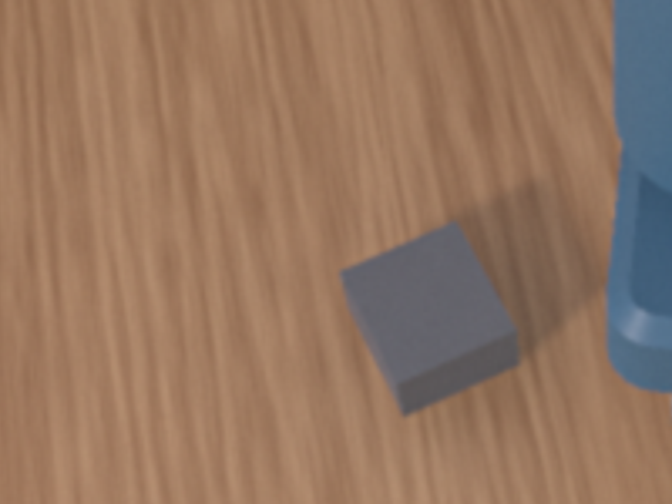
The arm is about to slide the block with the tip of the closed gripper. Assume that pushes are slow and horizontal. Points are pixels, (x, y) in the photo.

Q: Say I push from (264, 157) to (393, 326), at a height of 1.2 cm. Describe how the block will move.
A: It slides, and turns counterclockwise by about 45° (seen from above).

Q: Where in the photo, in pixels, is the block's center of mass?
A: (430, 318)
